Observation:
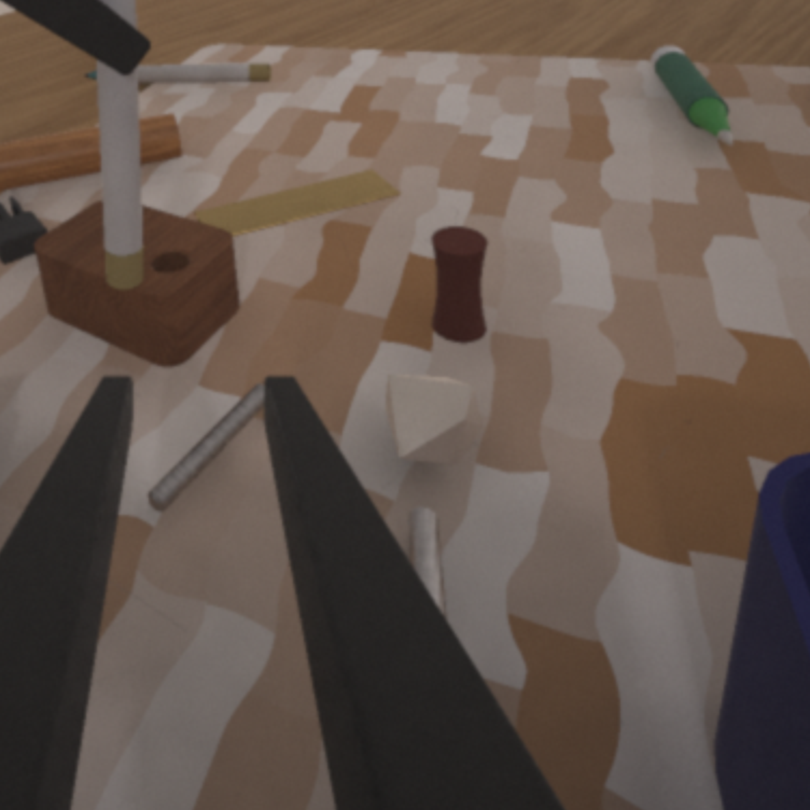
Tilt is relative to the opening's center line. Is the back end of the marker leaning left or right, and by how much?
Right, 6°
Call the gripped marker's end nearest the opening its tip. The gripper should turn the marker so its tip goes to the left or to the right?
So the tip goes to the right.
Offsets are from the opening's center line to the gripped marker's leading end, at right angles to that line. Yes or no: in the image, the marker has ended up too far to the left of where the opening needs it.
Yes
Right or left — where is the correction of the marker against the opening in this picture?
Right
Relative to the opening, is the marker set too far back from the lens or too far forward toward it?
Too far forward toward the lens, 10 mm.
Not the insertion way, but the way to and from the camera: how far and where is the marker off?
10 mm too close to the camera
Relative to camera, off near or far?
Near
